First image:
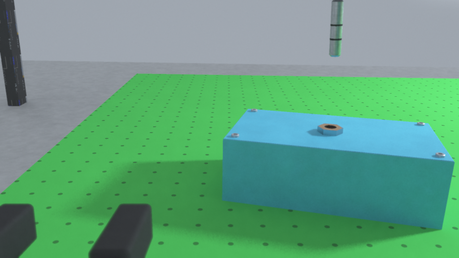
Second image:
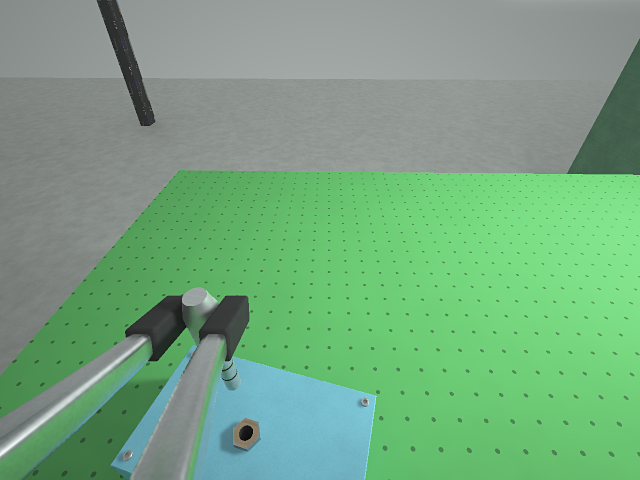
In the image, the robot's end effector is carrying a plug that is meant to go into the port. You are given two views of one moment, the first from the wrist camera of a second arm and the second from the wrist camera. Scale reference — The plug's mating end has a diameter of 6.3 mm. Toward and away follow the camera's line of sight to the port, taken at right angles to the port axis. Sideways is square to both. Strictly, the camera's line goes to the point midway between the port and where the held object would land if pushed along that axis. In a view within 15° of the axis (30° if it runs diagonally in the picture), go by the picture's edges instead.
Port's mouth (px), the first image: (330, 126)
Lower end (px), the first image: (334, 56)
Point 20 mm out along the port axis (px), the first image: (333, 92)
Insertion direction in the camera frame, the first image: [-0.02, 0.95, 0.30]
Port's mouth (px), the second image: (246, 432)
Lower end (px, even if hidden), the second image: (234, 384)
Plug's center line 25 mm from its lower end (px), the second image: (219, 351)
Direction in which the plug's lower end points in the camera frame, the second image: [0.04, 0.78, 0.63]
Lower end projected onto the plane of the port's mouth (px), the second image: (247, 423)
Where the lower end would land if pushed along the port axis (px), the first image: (328, 124)
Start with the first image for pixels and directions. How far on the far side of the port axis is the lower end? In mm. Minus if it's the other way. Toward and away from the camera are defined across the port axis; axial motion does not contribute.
4.1
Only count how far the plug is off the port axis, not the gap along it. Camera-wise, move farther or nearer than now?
Nearer
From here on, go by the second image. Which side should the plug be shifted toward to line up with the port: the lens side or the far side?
the lens side
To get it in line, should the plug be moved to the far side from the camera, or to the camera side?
To the camera side, 3.7 mm.
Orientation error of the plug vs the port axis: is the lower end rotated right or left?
Right
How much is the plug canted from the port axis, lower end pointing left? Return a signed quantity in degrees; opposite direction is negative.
-2.5
